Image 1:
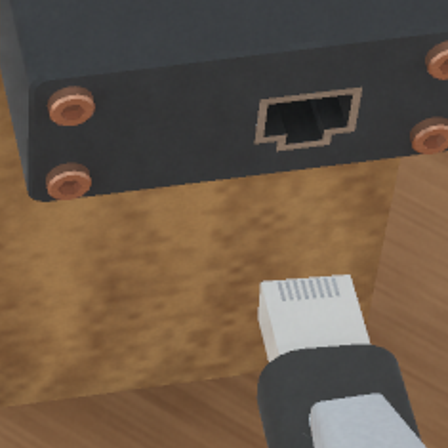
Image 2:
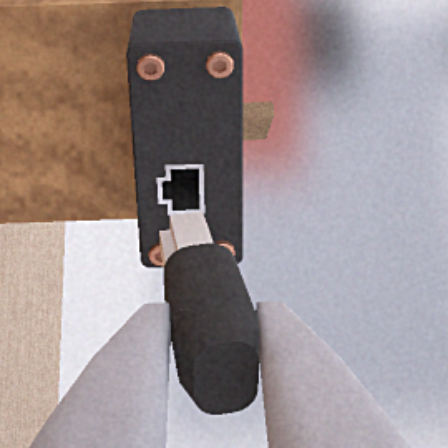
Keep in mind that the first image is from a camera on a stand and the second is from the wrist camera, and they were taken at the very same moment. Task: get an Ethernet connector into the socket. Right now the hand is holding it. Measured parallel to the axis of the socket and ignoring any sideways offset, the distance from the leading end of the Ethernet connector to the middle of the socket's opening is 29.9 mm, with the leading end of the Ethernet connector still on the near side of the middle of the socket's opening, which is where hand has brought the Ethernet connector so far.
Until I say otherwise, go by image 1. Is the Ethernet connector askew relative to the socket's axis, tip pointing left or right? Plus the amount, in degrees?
1 degree right

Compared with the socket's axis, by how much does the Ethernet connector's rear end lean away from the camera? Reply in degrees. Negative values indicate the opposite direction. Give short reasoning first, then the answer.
Tip at (303, 294)
10 mm back along its center line: (318, 351)
If it were straight, that would be at (322, 357)
The difference has a component of 6.6 px towards the camera
At about 4.33 px/mm, that's 6.6 / 4.33 = 1.5 mm
Its rear end leans asin(1.5 / 10) = 9° that way, so its tip points away from the camera
=> -9

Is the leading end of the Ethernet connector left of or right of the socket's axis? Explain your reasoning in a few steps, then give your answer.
Tip at (303, 294), socket at (307, 115)
Gap along the axis ≈ 29.9 mm
Pushed straight in, it lands at (250, 122)
Its miss has a component of 56.6 px left
Scale that way ≈ 7.33 px/mm
Offset = 56.6 / 7.33 = 7.7 mm
=> Left

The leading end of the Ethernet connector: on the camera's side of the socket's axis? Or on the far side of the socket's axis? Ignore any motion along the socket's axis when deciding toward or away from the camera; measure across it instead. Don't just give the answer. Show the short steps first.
Image 1: tip at (303, 294), socket at (307, 115)
Image 2: tip at (187, 238), socket at (185, 189)
Let g be the gap along the axis, d the offset away from image 1's camera, and s the offset to the right in image 1
s ≈ -7.7 mm
In image 1 it looks 21.9 mm out along the axis: 0.78 g + 0.62 d + 0.01 s = 21.9
In image 2 it looks 0.1 mm across the axis (right is positive): -0.96 d + 0.29 s = 0.1
Solving: g = 30.1 mm, d = -2.4 mm
=> Camera's side

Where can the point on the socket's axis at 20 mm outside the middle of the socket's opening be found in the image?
(344, 228)

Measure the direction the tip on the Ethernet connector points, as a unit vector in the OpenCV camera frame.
[-0.10, -0.67, 0.74]

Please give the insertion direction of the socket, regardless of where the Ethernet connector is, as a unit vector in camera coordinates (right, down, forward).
[-0.16, -0.76, 0.63]

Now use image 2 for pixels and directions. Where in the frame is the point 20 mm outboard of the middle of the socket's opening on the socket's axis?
(186, 240)

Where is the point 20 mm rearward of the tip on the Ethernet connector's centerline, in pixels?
(205, 302)

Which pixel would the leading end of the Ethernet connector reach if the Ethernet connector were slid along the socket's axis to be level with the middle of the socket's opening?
(184, 161)
